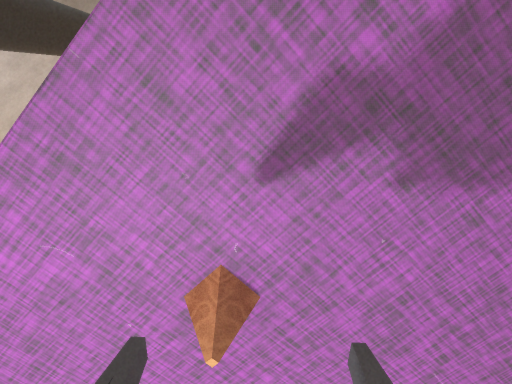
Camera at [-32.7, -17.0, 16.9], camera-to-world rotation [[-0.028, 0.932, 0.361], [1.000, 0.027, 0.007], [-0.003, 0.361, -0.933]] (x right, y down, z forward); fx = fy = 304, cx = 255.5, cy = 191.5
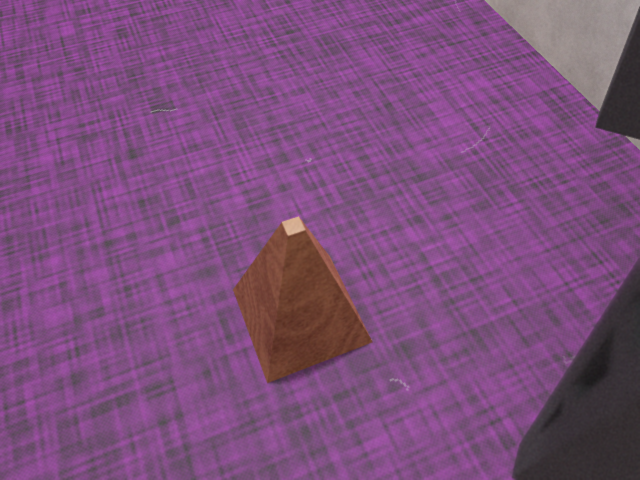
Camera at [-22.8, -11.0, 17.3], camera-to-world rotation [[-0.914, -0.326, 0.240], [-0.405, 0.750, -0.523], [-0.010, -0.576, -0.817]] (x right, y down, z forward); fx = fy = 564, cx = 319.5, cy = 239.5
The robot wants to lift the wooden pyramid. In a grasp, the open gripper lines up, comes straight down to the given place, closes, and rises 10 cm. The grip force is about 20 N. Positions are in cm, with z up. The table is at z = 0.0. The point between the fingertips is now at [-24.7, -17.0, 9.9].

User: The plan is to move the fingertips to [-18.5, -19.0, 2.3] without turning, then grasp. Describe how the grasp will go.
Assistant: It's held firmly, and lifts cleanly.

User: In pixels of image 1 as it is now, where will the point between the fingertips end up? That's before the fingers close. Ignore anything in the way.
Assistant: [216, 320]

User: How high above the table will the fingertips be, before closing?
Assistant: 2.3 cm

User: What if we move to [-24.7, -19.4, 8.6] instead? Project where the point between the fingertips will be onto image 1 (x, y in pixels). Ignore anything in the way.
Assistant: [180, 317]

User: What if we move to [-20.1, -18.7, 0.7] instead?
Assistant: [224, 282]
